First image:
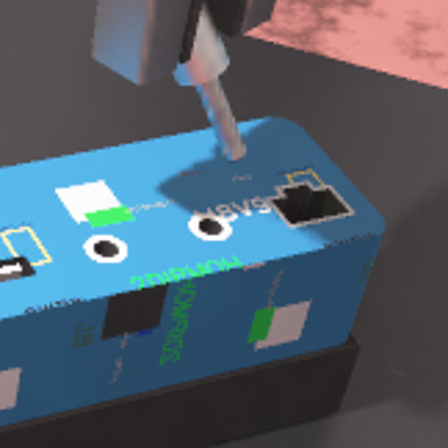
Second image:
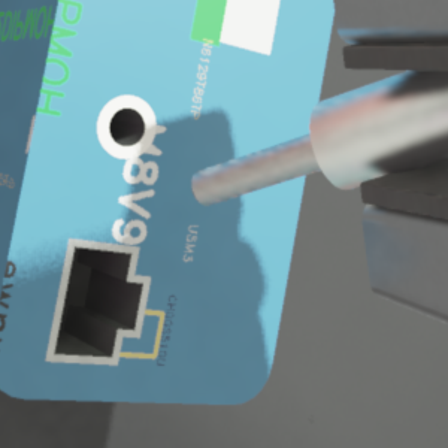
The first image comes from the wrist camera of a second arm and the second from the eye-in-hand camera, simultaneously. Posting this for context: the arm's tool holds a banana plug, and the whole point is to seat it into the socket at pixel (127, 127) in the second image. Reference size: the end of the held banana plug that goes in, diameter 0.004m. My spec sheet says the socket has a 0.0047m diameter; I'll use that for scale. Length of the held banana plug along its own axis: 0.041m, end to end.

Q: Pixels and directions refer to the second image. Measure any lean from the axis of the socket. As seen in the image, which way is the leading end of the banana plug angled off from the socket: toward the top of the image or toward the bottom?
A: bottom

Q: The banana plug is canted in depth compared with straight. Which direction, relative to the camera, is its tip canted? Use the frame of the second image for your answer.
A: Toward the camera

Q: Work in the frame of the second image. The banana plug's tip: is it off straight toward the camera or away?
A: Toward, by 21°.

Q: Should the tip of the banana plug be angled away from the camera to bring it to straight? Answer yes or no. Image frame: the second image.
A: yes

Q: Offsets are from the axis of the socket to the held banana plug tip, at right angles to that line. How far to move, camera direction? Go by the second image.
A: 4.7 mm toward the camera.

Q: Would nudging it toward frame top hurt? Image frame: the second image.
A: No
